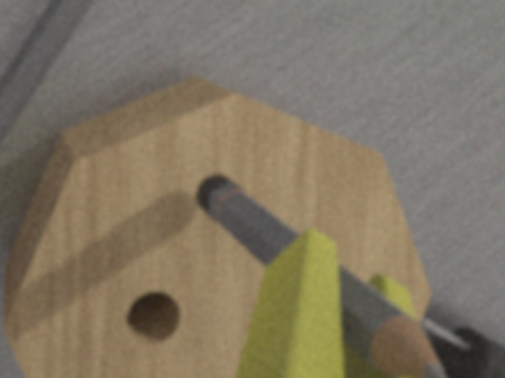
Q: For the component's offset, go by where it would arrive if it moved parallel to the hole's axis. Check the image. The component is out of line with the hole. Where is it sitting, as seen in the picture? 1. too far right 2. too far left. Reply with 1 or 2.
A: 1
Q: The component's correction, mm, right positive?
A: -13.3 mm
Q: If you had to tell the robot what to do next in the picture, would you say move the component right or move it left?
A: I'd say move it left.
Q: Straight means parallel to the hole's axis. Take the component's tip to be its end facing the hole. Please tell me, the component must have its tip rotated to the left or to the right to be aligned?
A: To the right.
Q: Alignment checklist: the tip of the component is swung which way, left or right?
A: left
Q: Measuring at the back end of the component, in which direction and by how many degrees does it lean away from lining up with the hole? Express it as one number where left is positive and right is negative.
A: -3°
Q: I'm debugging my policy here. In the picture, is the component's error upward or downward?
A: Upward
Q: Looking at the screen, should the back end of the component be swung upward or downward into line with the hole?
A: upward
